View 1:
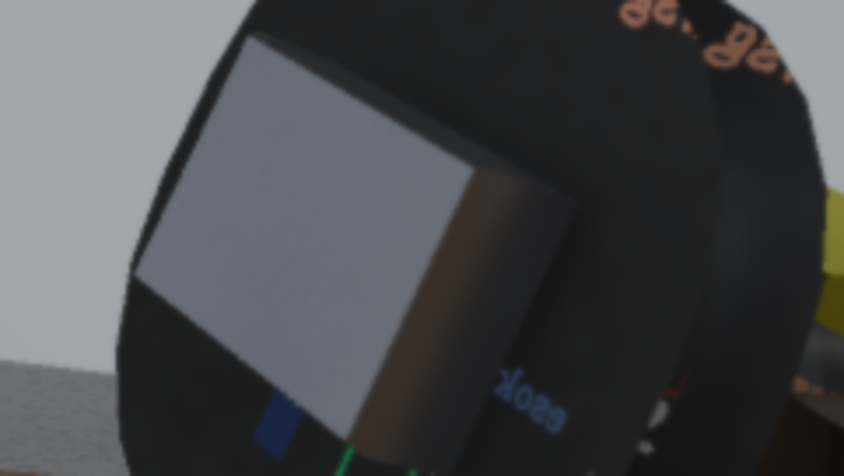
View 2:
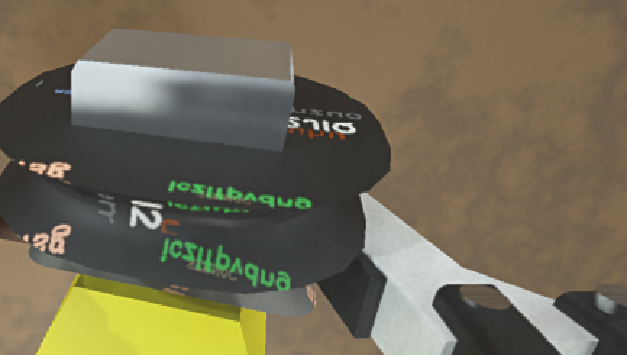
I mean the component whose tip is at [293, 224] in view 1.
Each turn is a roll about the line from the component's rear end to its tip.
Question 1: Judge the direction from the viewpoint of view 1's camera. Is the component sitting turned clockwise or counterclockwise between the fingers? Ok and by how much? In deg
clockwise, 18°
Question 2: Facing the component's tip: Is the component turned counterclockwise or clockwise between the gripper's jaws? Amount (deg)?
clockwise, 18°
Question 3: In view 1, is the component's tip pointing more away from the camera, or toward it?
toward
